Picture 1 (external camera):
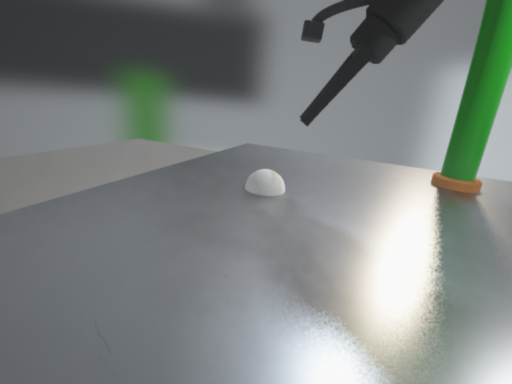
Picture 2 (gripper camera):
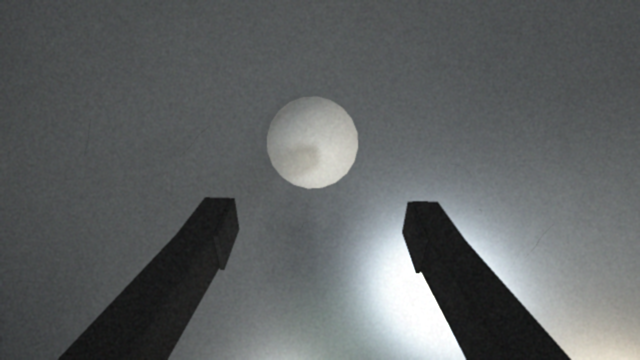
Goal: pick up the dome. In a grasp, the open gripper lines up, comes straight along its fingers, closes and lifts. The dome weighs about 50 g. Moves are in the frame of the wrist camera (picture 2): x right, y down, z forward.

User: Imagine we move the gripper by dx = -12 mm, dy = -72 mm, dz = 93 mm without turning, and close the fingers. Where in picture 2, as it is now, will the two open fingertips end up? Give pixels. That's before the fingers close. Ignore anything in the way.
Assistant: (257, 89) and (348, 91)

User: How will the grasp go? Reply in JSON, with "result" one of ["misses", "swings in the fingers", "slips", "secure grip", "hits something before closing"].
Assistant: {"result": "misses"}

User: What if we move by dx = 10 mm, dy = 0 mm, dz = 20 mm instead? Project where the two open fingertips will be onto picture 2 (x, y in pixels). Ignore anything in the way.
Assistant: (273, 208) and (415, 211)

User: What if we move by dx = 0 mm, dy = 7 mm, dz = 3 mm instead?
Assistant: (239, 230) and (402, 233)

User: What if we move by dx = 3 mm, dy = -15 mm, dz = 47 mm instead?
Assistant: (268, 175) and (385, 177)

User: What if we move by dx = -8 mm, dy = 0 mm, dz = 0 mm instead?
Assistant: (215, 213) and (382, 217)

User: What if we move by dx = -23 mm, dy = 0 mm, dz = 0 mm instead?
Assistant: (174, 213) and (341, 217)

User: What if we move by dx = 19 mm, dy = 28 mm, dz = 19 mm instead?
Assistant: (293, 275) and (436, 278)

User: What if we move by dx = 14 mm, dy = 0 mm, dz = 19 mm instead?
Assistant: (282, 209) and (425, 211)
